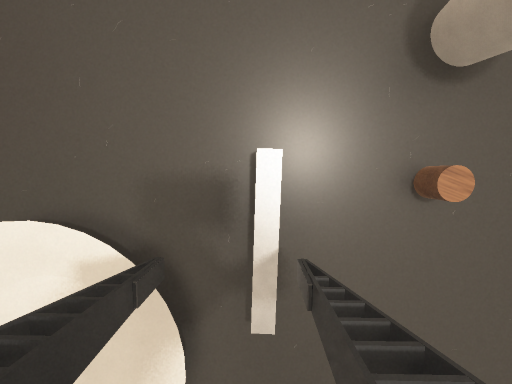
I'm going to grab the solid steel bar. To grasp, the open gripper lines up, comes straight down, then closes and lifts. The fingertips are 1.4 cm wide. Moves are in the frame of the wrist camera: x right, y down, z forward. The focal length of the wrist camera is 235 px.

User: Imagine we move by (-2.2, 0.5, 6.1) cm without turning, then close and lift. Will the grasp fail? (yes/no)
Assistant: yes

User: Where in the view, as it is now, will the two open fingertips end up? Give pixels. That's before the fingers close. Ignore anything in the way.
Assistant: (166, 251) and (260, 252)
